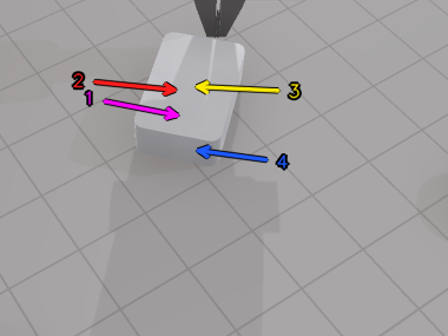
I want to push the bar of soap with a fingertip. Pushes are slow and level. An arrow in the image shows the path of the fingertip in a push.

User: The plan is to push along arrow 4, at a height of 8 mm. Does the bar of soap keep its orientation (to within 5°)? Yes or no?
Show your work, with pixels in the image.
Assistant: The push goes from (266, 159) to (198, 150).
In the image, it goes mostly left.
The center of mass is at (190, 97).
The push's line passes below the center of mass.
Pushing left, below the center of mass, turns it clockwise.
Answer: No
